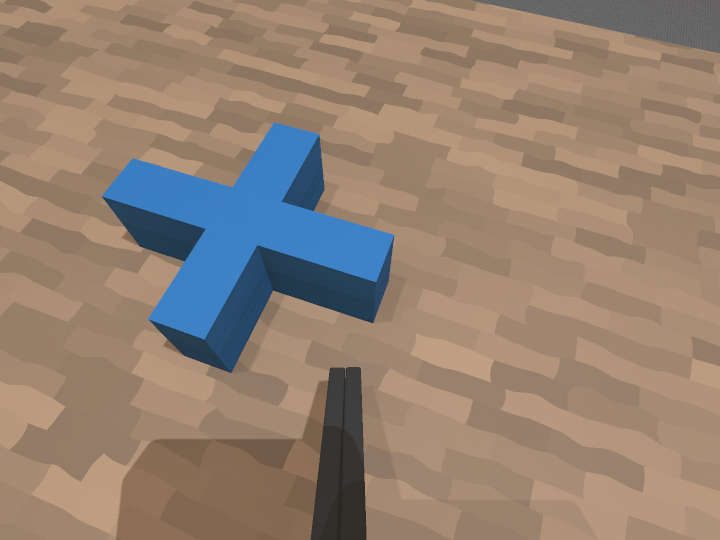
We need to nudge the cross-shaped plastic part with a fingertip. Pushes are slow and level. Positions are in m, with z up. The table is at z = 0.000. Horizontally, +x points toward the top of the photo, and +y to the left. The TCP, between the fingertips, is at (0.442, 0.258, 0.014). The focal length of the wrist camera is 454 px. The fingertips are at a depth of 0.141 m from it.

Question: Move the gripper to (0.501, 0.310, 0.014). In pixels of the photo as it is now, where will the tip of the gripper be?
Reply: (207, 241)

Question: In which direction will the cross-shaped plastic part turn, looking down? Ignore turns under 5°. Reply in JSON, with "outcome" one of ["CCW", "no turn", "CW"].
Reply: {"outcome": "CW"}
